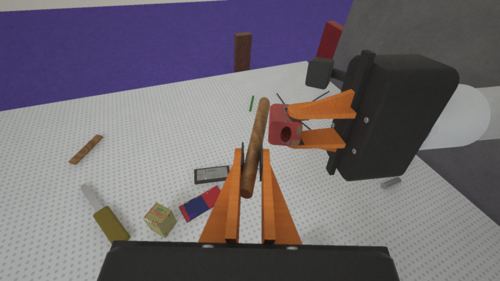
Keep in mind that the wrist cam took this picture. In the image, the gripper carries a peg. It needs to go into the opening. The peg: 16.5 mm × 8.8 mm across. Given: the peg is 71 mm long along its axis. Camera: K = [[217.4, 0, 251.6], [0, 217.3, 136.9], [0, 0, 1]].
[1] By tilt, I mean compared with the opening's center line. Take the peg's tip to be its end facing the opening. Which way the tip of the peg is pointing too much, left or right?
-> It points too much to the right.
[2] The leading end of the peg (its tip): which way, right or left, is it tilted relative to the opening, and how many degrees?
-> Right, 8°
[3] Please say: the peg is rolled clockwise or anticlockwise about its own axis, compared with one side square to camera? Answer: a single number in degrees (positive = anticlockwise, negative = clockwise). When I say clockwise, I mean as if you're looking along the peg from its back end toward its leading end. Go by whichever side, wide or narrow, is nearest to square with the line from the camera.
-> 7
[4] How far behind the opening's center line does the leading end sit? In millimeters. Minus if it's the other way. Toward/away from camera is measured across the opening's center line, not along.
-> -35
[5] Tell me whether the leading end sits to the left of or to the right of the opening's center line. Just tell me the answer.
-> Left
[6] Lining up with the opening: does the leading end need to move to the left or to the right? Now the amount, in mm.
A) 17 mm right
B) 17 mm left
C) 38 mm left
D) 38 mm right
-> A
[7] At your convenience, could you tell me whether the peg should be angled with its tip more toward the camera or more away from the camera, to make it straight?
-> Away
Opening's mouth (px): (285, 134)
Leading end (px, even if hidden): (264, 104)
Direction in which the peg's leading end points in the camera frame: [0.19, -0.81, 0.55]
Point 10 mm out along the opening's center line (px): (286, 141)
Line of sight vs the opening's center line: 36 deg
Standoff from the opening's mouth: 9 mm
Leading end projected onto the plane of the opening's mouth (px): (264, 98)
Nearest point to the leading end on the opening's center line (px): (286, 141)
